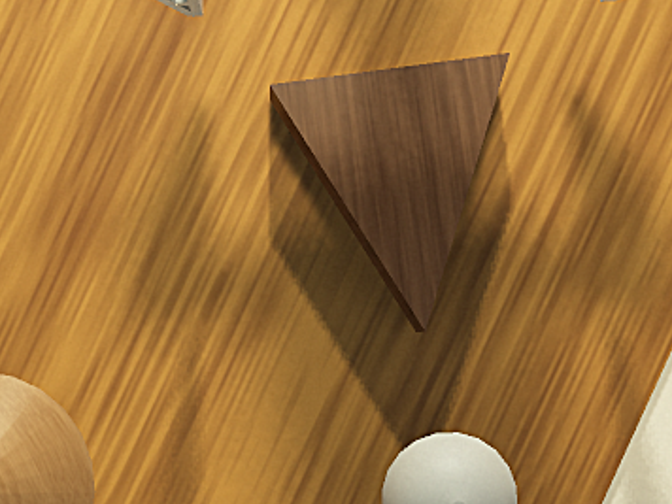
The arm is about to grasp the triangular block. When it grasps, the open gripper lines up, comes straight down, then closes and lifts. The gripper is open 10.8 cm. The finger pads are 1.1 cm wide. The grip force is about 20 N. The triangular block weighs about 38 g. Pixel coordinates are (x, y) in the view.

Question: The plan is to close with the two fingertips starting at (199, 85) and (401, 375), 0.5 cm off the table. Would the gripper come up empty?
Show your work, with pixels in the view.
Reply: Way in: clear.
Between the pads: nothing. They close 0.6 cm to the side of it.
Answer: Yes
